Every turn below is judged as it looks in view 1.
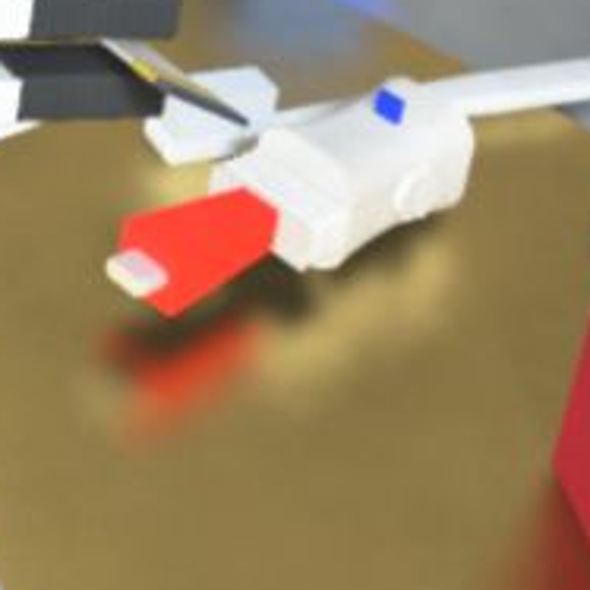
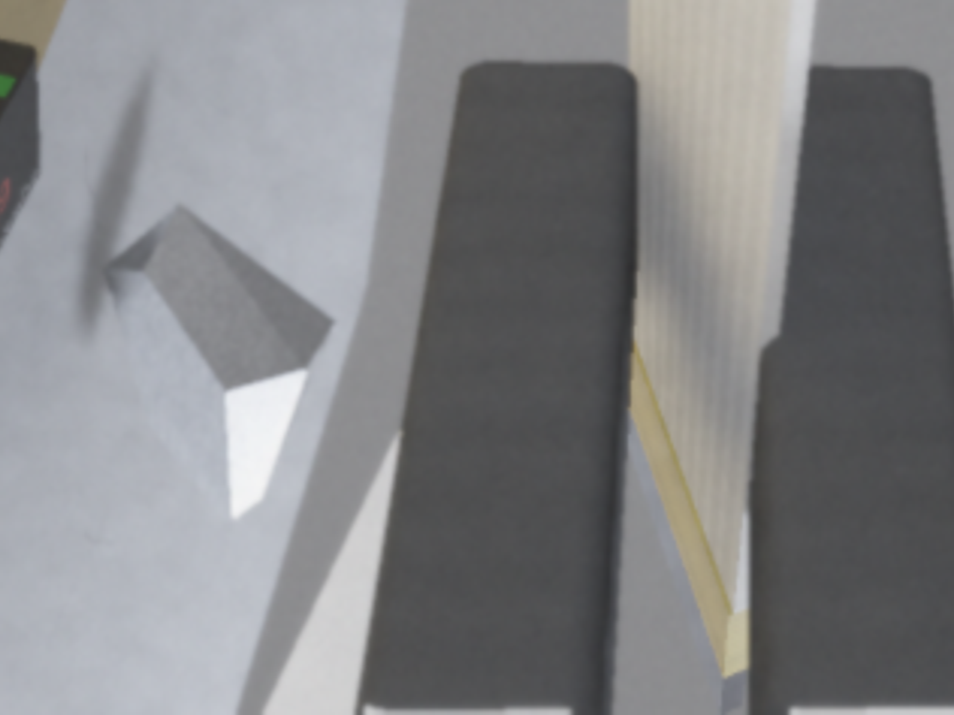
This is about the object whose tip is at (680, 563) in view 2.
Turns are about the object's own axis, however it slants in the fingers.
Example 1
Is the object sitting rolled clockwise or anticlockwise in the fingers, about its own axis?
clockwise
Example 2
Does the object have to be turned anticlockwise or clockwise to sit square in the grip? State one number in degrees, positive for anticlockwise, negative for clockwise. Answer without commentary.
22
